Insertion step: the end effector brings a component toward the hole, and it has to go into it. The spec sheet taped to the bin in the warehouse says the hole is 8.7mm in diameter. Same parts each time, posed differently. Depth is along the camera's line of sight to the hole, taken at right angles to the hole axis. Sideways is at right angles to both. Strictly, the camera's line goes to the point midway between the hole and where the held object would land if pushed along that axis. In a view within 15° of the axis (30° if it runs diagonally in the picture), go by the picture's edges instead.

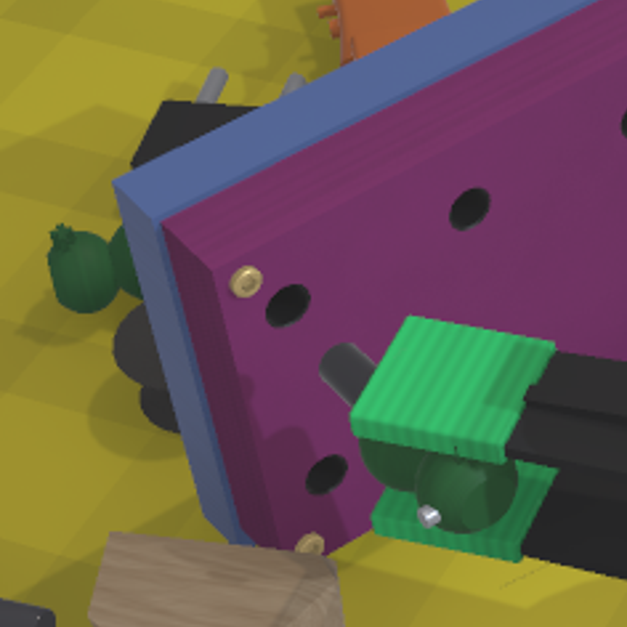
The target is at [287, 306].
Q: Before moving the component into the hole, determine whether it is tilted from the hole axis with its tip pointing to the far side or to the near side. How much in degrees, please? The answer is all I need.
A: 0 degrees
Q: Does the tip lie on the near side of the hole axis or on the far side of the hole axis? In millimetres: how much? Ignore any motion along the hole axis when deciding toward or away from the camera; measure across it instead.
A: Near side, 2.5 mm
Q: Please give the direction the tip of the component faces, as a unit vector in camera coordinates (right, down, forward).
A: [-0.66, -0.51, 0.54]

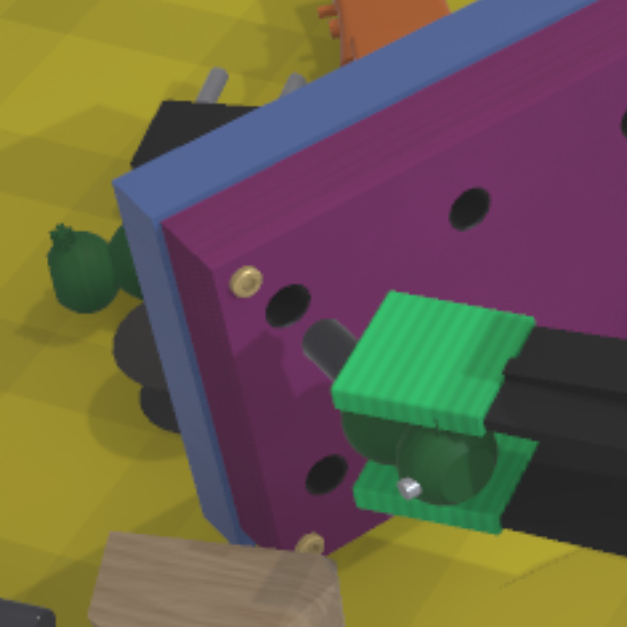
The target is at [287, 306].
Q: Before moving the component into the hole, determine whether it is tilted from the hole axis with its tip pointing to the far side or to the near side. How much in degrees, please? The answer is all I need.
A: 0 degrees
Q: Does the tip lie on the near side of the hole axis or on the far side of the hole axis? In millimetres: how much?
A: 0.0 mm
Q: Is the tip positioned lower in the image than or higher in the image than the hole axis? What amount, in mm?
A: 0.0 mm
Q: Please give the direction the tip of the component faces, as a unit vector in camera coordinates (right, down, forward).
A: [-0.66, -0.51, 0.54]

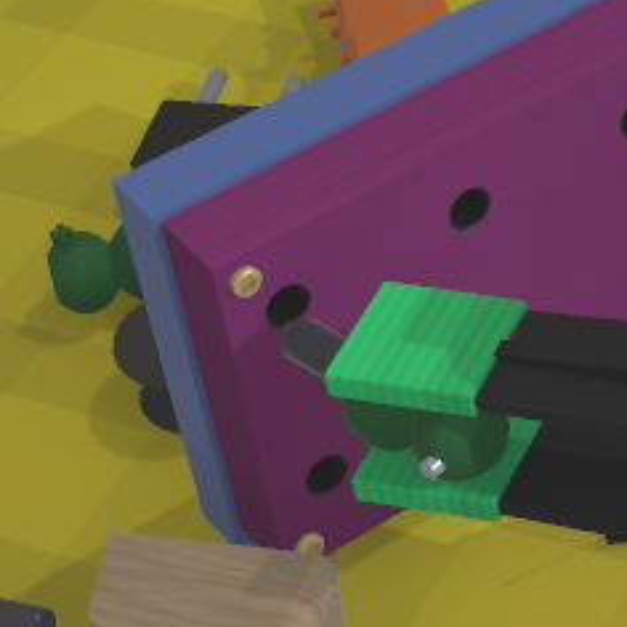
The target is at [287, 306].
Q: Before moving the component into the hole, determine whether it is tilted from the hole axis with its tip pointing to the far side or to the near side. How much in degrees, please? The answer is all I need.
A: Near side, 5 degrees
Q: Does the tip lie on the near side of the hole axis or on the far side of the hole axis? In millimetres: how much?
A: Near side, 1.6 mm
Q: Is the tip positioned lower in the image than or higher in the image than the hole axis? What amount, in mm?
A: Lower, 2.7 mm
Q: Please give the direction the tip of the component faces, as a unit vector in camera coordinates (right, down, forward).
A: [-0.80, -0.41, 0.43]

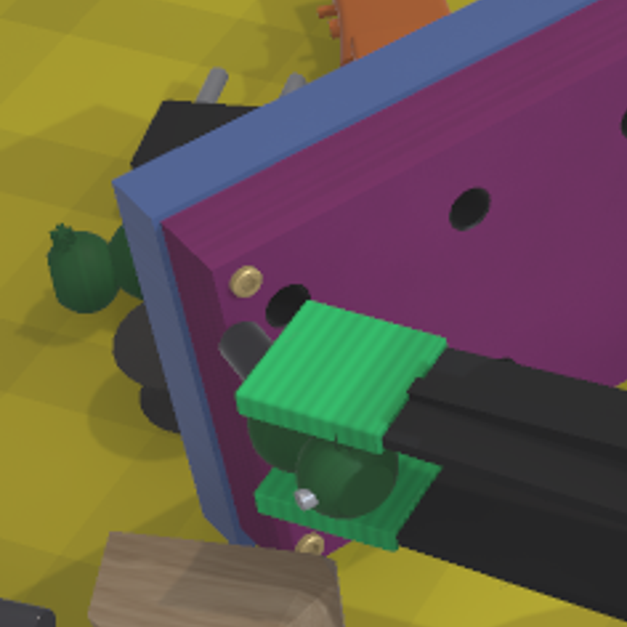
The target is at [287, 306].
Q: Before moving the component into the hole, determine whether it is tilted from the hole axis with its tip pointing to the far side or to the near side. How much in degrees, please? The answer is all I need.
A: Far side, 1 degree
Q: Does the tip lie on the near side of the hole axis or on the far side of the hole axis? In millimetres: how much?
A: Near side, 3.2 mm
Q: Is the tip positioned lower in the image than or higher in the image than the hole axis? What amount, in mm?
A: Lower, 10.3 mm
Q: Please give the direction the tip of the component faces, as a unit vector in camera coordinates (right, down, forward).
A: [-0.61, -0.56, 0.56]

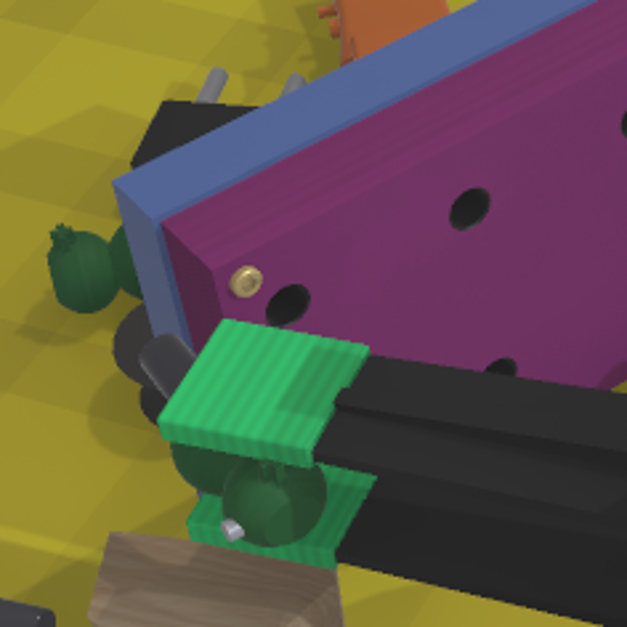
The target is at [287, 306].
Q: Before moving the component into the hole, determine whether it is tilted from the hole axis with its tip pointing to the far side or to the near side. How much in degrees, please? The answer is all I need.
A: Near side, 5 degrees
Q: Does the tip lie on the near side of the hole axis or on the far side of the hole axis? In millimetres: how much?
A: Near side, 16.2 mm
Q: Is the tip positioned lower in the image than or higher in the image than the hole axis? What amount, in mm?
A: Lower, 21.5 mm
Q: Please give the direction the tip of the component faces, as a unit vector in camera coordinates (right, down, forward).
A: [-0.62, -0.62, 0.49]

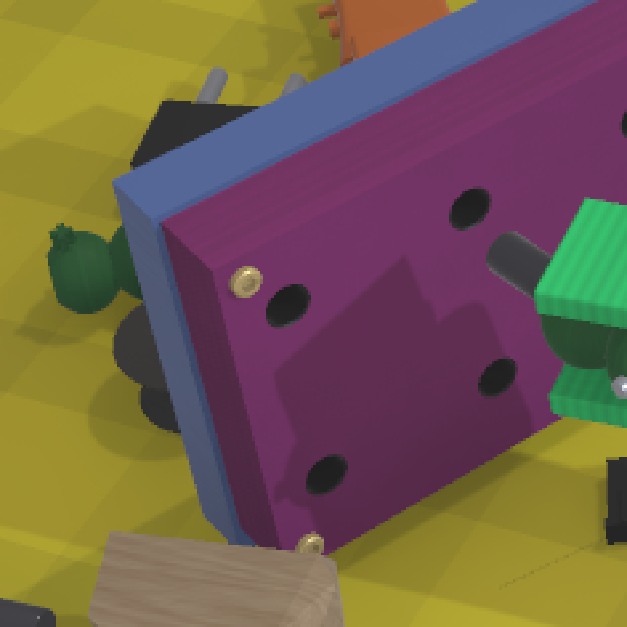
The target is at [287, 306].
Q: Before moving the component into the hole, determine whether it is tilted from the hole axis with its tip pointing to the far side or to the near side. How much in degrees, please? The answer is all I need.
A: Near side, 3 degrees
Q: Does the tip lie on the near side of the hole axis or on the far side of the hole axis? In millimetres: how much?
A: Far side, 7.6 mm
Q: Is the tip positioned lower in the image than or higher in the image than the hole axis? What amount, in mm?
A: Higher, 33.6 mm
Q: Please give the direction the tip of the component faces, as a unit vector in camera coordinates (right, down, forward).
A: [-0.74, -0.46, 0.49]

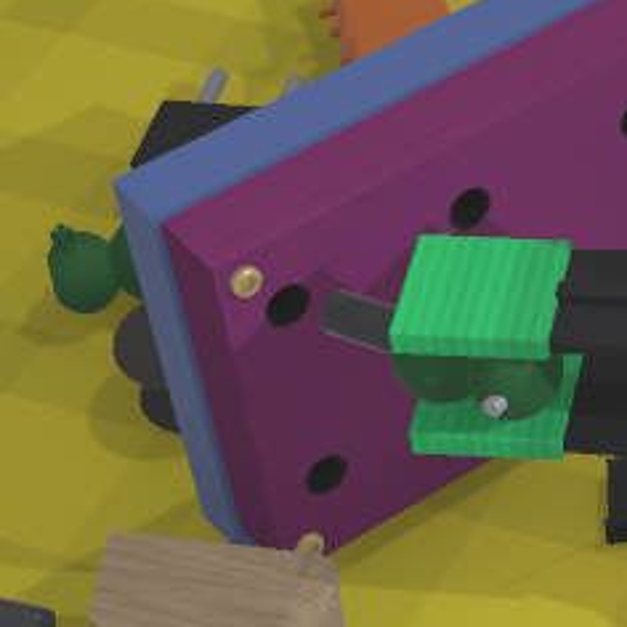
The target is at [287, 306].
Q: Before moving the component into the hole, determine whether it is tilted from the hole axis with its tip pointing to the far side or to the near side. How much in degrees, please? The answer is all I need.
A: Near side, 4 degrees
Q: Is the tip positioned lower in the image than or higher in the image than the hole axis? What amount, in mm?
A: Higher, 5.0 mm
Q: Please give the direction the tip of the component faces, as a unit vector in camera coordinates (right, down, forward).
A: [-0.88, -0.26, 0.40]

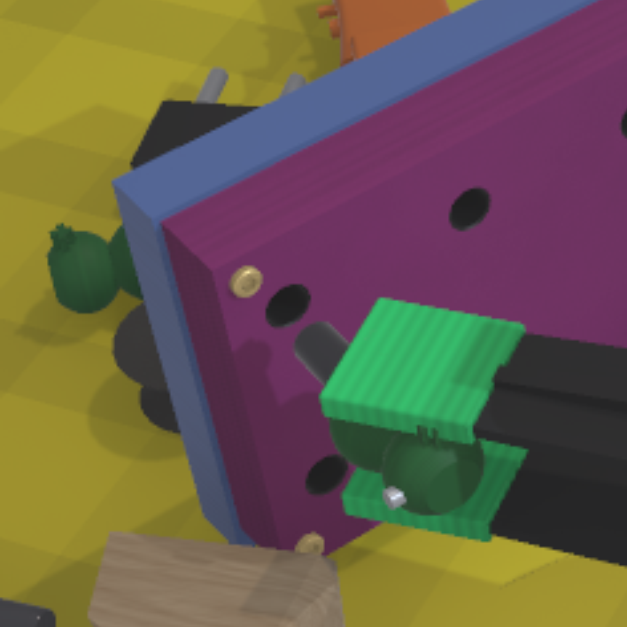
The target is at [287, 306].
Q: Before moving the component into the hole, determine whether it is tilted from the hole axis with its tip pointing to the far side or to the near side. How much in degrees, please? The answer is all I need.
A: 0 degrees
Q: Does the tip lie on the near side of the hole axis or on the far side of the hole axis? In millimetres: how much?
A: Near side, 1.9 mm
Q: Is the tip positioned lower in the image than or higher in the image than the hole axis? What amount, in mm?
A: Lower, 1.4 mm
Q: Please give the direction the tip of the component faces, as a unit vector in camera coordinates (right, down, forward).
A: [-0.64, -0.54, 0.55]
